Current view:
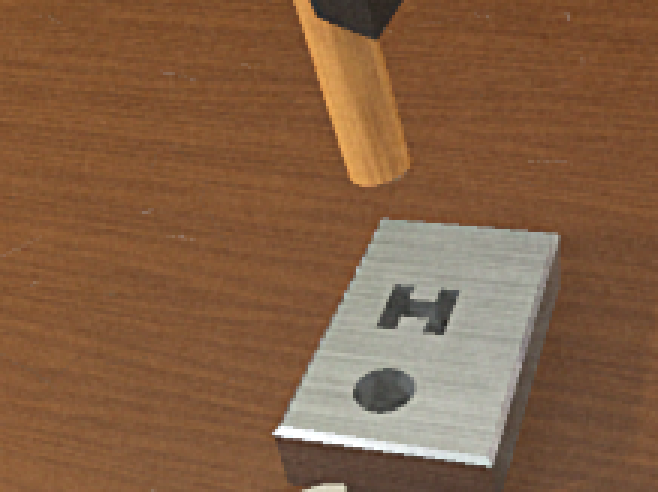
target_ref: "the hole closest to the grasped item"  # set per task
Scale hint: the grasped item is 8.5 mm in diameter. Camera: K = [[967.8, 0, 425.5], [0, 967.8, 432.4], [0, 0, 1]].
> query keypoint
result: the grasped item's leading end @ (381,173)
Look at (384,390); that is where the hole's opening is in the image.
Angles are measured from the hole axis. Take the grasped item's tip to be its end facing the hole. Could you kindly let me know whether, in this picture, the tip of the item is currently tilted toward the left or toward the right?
The tip is tilted toward the right.
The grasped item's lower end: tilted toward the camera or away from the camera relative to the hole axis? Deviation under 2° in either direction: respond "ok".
toward
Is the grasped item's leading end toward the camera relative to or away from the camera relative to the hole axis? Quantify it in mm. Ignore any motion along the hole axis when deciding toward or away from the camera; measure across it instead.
toward, 5.4 mm
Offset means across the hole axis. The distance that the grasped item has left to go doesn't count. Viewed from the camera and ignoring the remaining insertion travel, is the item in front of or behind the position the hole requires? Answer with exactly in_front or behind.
in_front
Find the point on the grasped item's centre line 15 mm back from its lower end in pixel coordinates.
(350,64)
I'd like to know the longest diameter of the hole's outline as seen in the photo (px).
63 px
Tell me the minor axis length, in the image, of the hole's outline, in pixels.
43 px
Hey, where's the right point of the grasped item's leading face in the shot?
(407,165)
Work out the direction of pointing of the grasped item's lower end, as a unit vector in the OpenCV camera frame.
[0.23, 0.71, 0.66]
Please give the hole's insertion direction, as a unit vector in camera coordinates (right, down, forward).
[0.09, 0.68, 0.73]
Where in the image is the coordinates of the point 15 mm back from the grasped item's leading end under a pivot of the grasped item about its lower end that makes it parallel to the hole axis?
(367,65)
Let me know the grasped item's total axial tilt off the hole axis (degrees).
9.4°
